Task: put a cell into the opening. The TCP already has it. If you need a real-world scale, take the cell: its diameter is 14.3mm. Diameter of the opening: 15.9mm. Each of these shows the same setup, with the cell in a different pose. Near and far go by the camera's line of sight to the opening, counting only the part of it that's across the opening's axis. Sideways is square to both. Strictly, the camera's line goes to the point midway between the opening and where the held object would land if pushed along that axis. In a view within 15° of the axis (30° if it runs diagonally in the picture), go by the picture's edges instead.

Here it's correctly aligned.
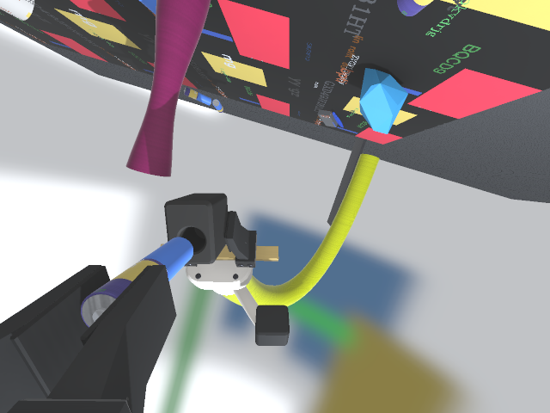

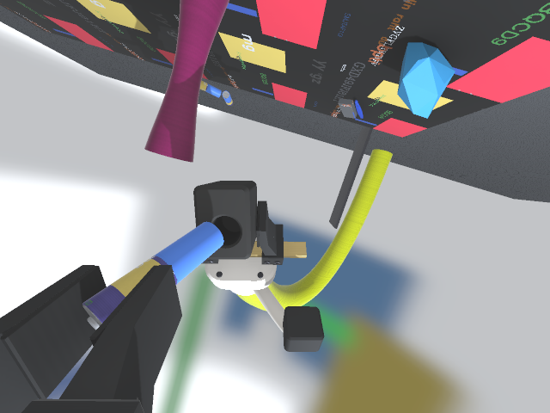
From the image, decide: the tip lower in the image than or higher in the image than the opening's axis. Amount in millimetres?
higher, 0.5 mm
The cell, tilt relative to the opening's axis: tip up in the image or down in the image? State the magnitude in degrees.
up, 17°
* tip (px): (212, 234)
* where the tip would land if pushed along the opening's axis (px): (216, 230)

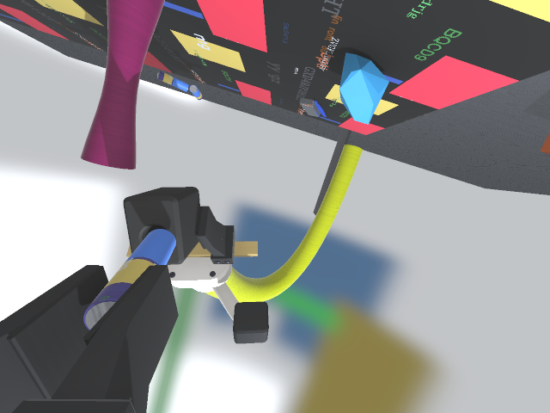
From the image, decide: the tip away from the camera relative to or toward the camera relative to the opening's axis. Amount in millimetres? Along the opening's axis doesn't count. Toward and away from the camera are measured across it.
toward, 5.2 mm
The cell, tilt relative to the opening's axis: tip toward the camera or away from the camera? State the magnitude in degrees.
away, 3°
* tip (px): (161, 241)
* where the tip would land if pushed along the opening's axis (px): (166, 237)

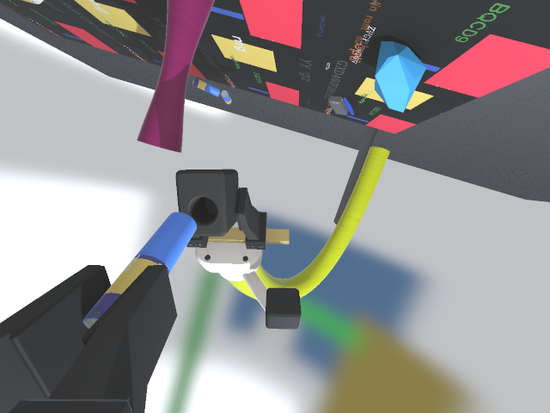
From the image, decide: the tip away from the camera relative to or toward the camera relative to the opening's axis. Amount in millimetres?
away, 3.5 mm
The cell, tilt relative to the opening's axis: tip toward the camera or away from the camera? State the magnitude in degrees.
toward, 17°
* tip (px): (182, 222)
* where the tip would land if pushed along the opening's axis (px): (198, 214)

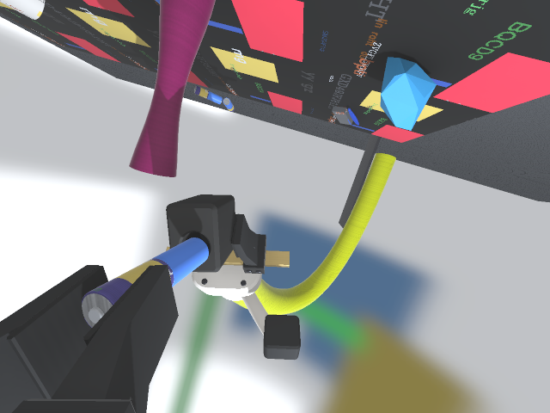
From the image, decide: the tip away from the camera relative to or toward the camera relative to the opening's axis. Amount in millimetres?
toward, 2.3 mm
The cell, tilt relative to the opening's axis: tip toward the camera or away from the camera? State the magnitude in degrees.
toward, 7°
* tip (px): (196, 250)
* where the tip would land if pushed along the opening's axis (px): (200, 246)

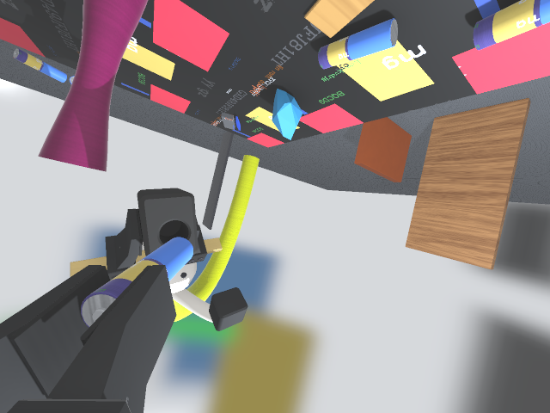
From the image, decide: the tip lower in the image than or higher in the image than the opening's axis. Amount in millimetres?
lower, 4.5 mm
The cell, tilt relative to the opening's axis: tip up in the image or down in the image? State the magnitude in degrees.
0°
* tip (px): (180, 249)
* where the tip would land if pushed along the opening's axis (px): (174, 241)

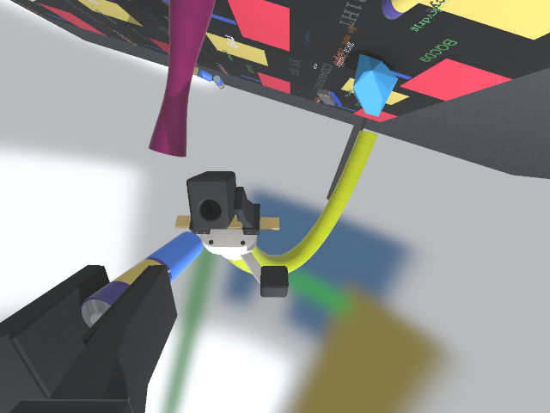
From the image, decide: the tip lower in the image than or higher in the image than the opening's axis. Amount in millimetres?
lower, 2.9 mm
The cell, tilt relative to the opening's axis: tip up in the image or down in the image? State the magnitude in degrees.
down, 1°
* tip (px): (190, 244)
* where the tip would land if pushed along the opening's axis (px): (216, 214)
